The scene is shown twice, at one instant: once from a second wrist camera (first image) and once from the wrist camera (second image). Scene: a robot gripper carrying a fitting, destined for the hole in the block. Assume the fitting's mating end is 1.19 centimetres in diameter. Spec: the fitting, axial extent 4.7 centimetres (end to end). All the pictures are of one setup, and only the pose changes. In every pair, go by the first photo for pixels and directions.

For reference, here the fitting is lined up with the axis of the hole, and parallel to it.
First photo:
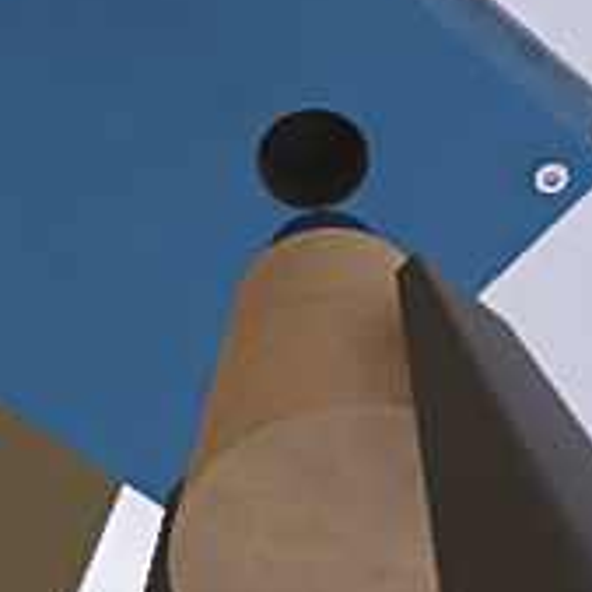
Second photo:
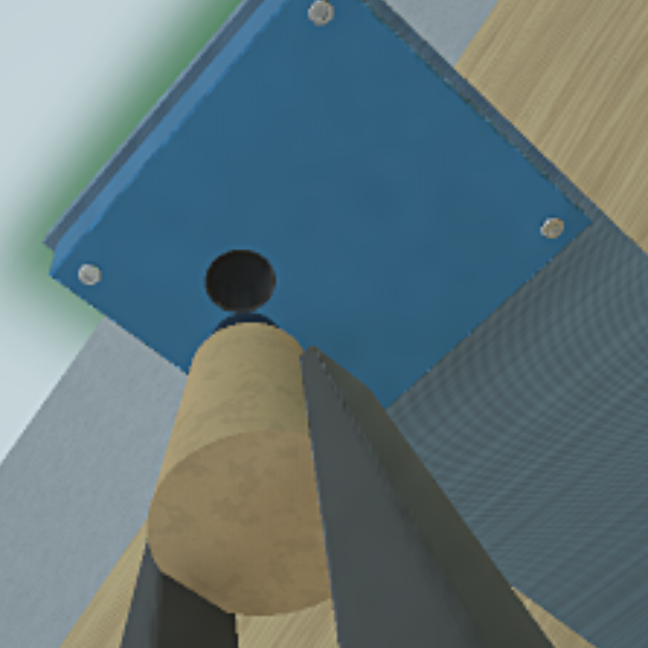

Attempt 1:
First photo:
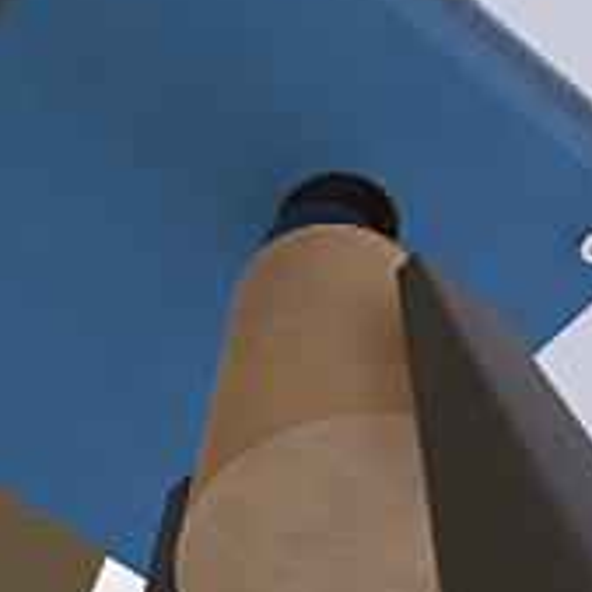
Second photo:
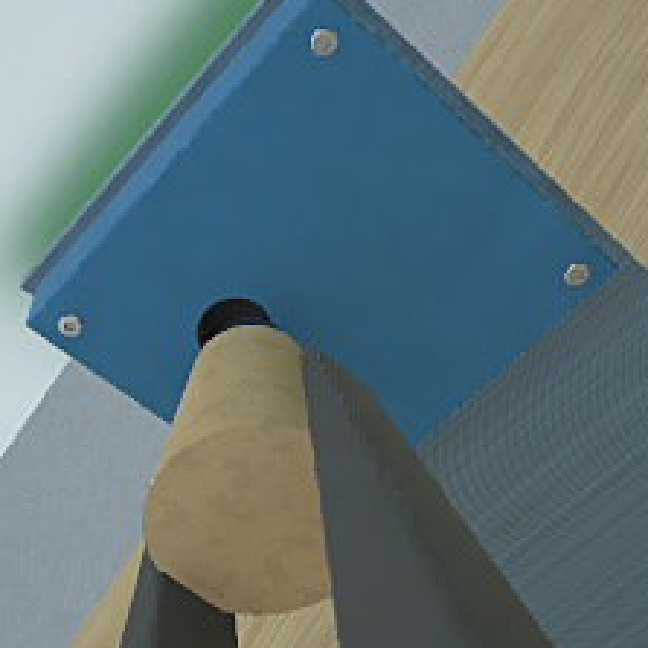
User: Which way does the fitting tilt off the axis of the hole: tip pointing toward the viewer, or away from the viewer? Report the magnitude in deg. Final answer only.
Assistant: Toward, 2 degrees
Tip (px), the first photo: [319, 250]
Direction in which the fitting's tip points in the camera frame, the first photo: [-0.05, -0.50, 0.86]

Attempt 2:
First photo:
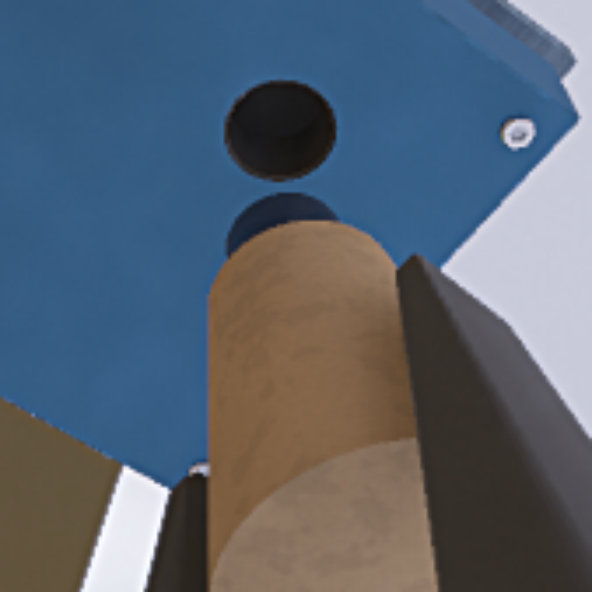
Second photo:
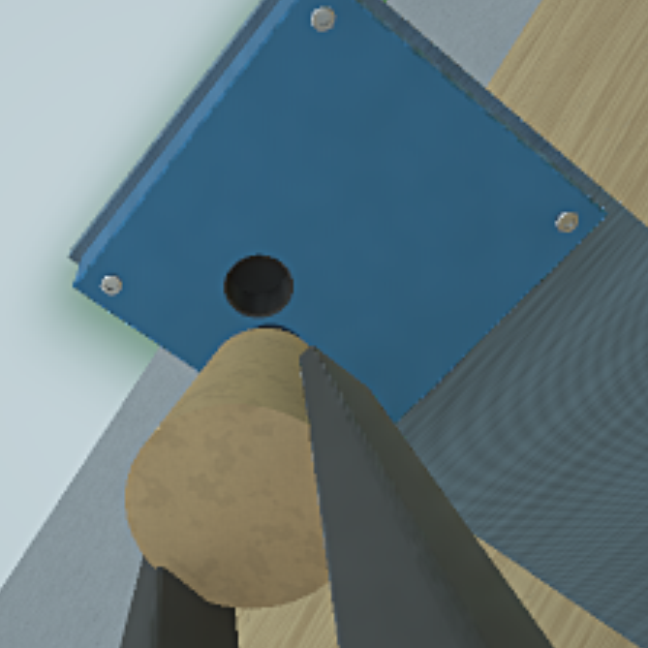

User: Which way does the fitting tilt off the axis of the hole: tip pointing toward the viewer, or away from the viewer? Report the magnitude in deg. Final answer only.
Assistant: Toward, 5 degrees
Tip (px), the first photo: [282, 239]
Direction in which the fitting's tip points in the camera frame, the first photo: [-0.18, -0.56, 0.81]

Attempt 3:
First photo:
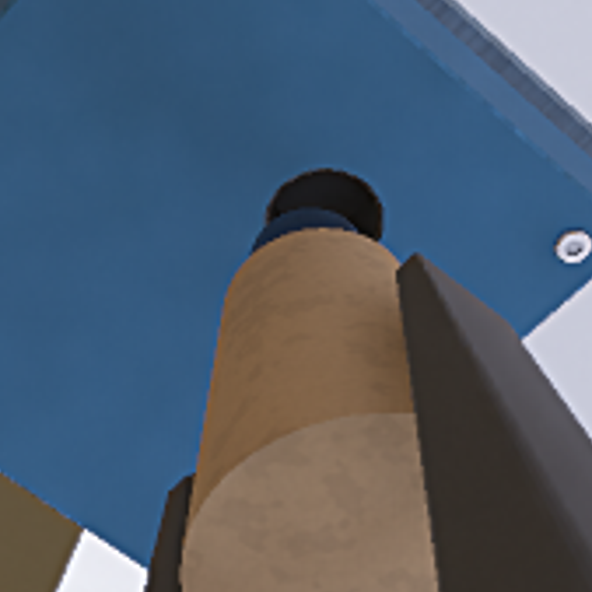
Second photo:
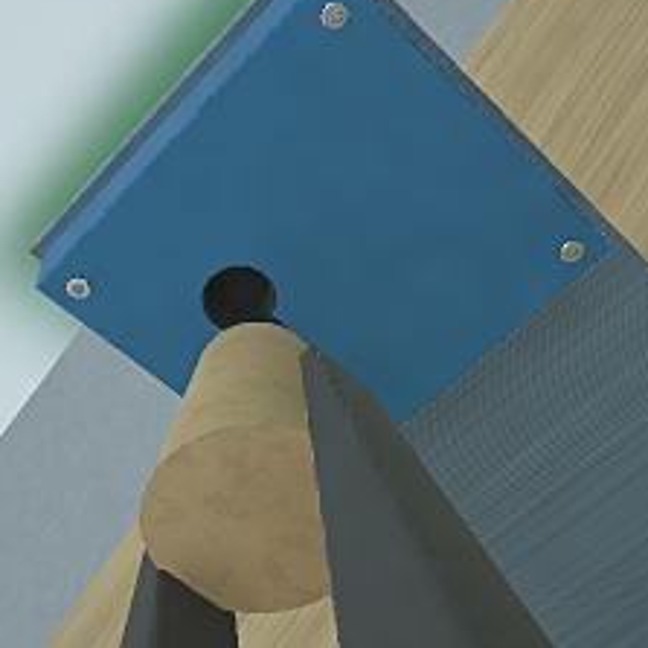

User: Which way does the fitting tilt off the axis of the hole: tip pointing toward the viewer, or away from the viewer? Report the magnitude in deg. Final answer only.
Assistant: Toward, 1 degree
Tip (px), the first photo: [307, 256]
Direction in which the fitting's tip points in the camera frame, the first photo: [-0.09, -0.49, 0.87]
